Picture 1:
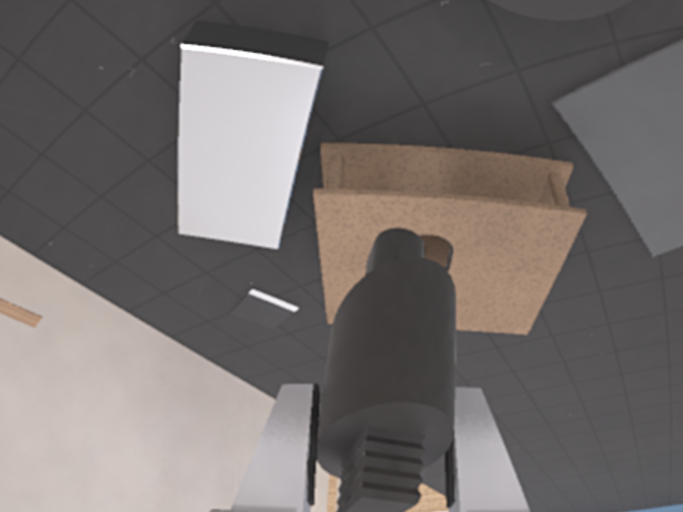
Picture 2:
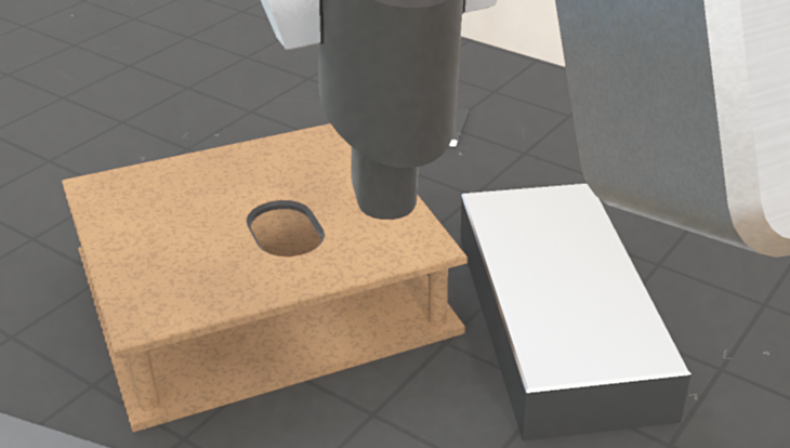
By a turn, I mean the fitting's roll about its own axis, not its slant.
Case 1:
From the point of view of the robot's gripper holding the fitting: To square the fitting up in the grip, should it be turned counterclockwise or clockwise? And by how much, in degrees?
Counterclockwise, 13°
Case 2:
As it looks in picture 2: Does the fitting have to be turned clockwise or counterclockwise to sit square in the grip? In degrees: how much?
Counterclockwise, 13°
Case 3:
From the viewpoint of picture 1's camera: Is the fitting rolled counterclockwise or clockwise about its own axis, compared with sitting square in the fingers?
Clockwise
